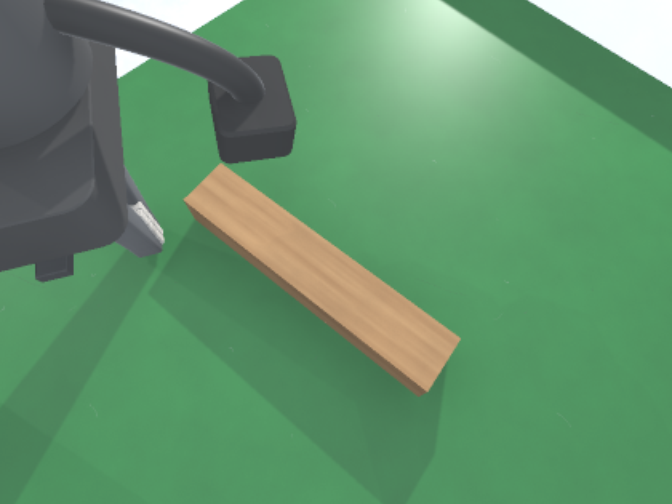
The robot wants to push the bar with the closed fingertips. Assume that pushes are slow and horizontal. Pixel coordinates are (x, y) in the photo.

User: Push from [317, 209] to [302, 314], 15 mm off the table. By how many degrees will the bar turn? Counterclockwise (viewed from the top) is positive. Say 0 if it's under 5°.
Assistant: 20
